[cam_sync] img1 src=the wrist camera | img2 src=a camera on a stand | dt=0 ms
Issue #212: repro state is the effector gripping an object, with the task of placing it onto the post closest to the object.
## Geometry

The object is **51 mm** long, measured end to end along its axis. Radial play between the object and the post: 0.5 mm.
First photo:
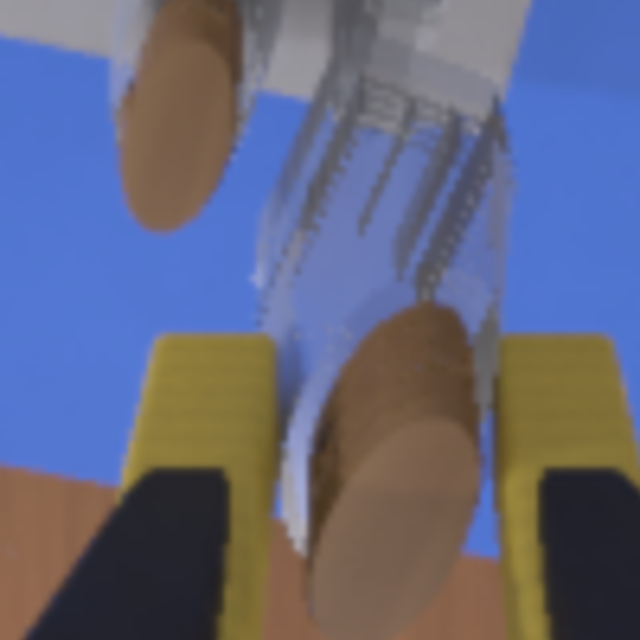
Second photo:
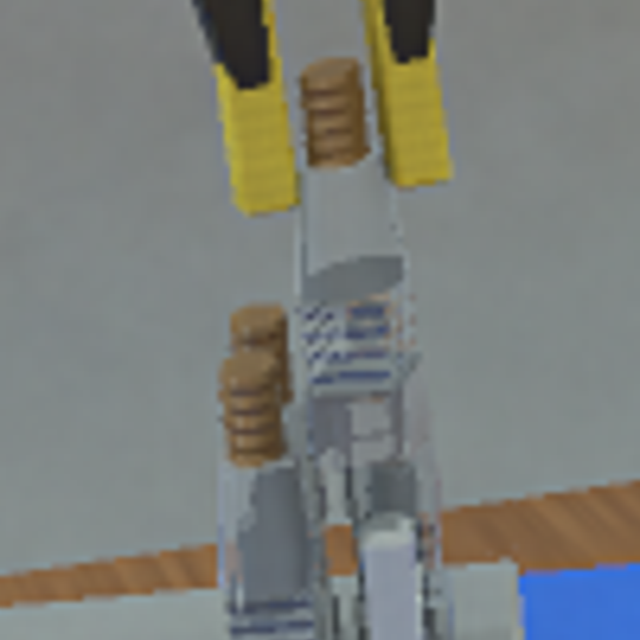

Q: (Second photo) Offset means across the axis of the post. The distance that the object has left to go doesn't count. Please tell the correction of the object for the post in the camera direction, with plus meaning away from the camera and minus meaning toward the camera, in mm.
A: +3.0 mm
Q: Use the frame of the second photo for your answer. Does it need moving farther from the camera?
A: Yes.
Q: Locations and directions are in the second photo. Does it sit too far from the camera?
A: No.
